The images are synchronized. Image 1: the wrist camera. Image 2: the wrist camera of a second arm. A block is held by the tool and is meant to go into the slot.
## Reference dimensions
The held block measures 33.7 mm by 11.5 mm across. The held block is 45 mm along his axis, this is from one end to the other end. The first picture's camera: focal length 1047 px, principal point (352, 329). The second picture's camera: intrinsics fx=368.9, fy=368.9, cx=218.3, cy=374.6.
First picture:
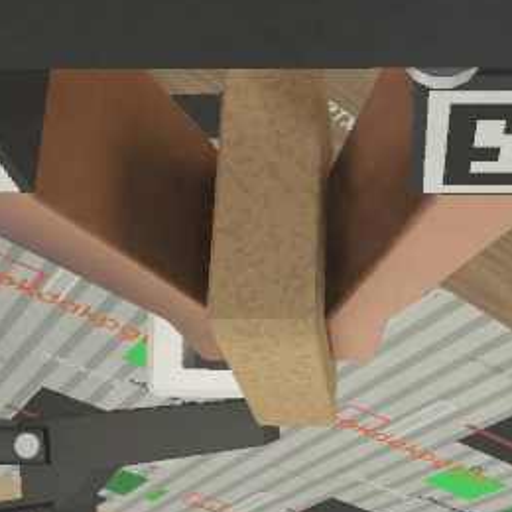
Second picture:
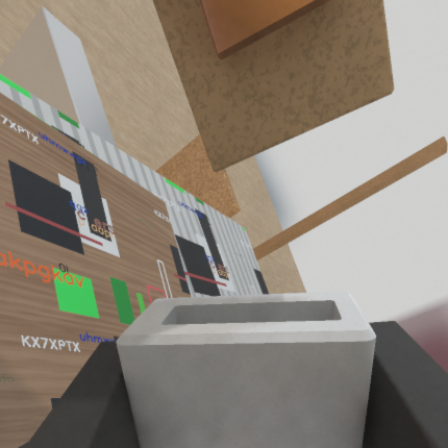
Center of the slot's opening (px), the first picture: (218, 274)
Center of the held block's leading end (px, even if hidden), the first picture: (300, 318)
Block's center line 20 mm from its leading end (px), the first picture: (288, 267)
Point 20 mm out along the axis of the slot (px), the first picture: (207, 262)
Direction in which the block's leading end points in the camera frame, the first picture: [0.04, 0.33, 0.94]
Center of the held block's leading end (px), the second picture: (296, 135)
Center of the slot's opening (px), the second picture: (249, 312)
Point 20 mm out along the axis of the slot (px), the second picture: (245, 203)
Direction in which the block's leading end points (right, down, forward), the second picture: [0.37, 0.80, 0.47]
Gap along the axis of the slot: 30.5 mm
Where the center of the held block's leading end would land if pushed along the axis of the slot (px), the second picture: (293, 289)
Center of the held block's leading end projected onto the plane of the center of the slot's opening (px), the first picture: (302, 327)
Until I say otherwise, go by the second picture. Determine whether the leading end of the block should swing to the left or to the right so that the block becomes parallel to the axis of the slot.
Left
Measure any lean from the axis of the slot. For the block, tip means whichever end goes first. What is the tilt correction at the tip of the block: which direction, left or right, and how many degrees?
Left, 17°
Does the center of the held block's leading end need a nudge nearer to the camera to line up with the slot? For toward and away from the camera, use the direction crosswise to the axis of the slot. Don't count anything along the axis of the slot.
Yes
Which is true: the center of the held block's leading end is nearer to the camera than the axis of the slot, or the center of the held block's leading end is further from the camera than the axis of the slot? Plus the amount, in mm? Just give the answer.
Further, 15.2 mm
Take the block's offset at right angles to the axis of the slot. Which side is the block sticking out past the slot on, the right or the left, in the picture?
right
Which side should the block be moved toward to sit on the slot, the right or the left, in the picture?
left
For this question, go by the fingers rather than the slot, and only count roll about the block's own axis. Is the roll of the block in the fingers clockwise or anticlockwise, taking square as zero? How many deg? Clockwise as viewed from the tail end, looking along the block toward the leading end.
0°
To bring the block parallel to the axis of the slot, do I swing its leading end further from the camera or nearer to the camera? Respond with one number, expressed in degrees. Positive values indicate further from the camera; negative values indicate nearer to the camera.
-5
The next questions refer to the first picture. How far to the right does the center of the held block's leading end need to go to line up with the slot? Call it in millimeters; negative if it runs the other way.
-15.1
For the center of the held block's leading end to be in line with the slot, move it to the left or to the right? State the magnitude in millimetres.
Left, 15.1 mm
